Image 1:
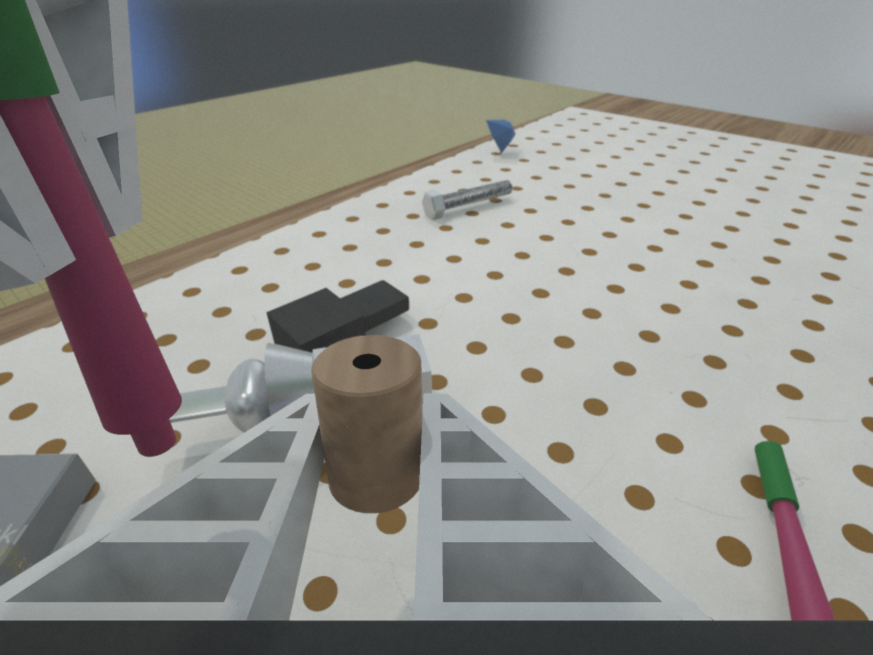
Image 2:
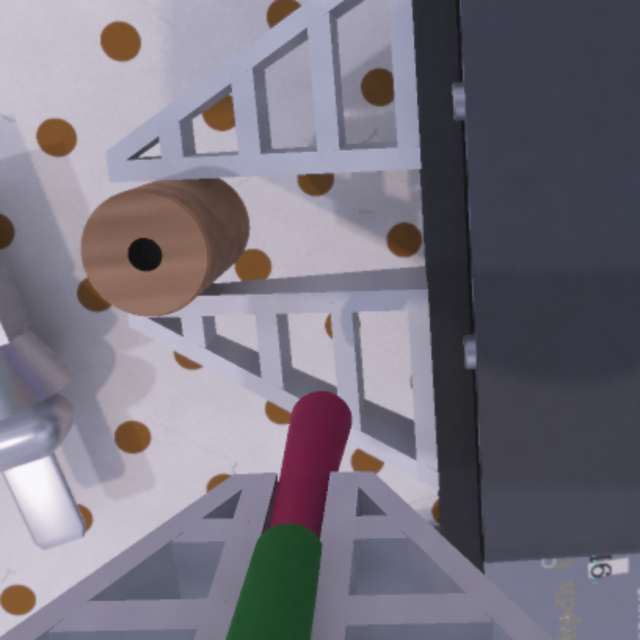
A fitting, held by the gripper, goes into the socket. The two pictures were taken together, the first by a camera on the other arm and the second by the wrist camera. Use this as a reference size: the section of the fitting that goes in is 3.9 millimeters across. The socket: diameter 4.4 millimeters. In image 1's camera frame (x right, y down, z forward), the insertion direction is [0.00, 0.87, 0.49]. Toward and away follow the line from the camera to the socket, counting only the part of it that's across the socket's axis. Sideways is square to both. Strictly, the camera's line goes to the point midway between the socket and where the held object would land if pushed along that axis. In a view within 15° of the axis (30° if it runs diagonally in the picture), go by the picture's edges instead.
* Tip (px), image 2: (325, 404)
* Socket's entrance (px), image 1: (366, 361)
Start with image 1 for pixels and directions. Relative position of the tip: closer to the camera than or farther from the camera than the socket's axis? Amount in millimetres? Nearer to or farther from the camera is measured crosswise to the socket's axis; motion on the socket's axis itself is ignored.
Closer, 12.8 mm
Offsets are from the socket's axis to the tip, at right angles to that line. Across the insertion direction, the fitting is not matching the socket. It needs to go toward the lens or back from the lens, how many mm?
Back from the lens, 12.8 mm.
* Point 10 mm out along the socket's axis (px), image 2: (116, 271)
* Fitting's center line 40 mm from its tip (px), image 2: (281, 586)
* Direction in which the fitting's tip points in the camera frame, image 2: [-0.03, -0.24, 0.97]
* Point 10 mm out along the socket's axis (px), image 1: (361, 302)
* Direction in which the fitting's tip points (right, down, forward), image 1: [0.02, 0.86, 0.52]
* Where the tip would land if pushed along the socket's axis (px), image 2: (328, 395)
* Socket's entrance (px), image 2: (144, 254)
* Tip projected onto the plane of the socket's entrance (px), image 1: (166, 466)
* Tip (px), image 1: (157, 444)
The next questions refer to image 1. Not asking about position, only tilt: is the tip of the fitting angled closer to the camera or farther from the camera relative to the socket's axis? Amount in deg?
Farther, 1 deg
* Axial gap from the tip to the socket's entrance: 3.4 mm
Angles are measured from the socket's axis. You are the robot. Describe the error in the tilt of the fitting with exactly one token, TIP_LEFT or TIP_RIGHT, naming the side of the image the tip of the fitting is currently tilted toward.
TIP_RIGHT
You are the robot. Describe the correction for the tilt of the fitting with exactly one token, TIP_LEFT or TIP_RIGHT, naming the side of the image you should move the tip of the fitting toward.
TIP_LEFT
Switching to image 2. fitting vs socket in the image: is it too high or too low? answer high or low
low
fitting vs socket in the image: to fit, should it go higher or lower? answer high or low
high
